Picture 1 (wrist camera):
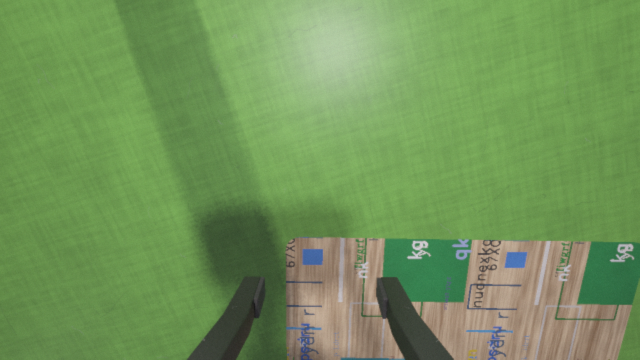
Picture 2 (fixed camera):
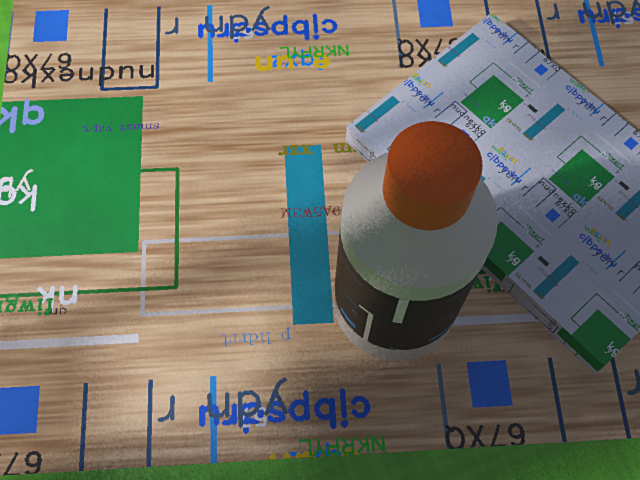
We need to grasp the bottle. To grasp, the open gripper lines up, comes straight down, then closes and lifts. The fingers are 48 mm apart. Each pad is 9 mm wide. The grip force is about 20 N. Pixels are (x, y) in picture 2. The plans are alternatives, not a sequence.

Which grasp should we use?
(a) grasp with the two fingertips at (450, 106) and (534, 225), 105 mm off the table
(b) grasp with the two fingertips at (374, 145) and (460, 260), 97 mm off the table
(b)

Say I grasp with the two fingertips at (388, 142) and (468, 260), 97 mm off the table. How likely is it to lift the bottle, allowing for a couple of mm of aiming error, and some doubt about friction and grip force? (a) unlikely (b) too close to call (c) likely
c

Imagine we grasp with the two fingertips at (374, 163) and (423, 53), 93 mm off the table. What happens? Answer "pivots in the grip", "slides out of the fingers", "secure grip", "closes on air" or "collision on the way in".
collision on the way in
